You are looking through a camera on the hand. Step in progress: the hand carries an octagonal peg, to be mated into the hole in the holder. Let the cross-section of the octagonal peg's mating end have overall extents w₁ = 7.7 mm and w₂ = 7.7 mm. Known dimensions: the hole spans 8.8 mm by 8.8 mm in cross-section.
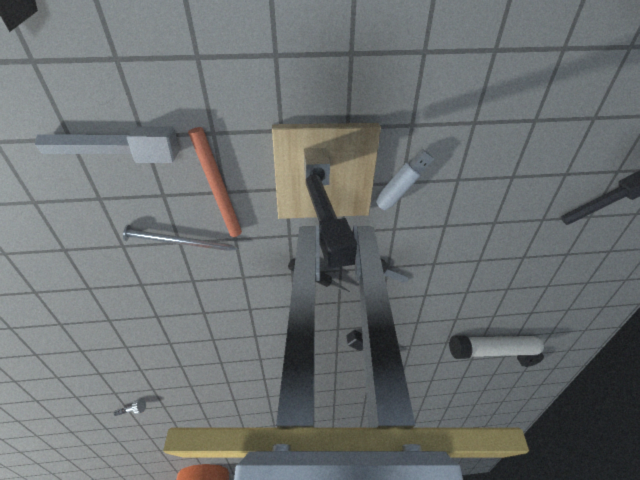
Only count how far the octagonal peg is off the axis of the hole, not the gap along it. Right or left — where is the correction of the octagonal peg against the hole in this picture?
Right
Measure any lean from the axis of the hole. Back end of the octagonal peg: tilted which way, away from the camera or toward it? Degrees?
Away from the camera, 2°
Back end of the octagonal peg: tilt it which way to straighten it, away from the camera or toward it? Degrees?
Toward the camera, 2°
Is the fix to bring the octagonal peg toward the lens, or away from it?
Away from the lens, 1 mm.
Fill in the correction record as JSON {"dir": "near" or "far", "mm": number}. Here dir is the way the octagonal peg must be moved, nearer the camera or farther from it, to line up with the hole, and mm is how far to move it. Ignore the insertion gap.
{"dir": "far", "mm": 1}
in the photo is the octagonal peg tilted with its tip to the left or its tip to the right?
left
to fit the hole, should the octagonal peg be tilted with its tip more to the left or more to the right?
right
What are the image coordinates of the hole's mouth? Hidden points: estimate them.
(317, 175)
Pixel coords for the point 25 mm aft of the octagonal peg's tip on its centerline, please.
(323, 207)
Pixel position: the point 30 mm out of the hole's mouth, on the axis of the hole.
(323, 204)
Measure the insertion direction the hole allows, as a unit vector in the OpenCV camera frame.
[-0.10, -0.63, 0.77]
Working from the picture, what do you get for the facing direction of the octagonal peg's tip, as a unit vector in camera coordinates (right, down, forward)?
[-0.21, -0.63, 0.75]
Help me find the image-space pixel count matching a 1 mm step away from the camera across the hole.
1.6
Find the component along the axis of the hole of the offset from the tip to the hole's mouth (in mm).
8
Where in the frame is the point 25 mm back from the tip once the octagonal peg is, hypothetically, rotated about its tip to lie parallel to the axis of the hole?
(317, 206)
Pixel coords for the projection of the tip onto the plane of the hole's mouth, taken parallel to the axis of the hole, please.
(311, 174)
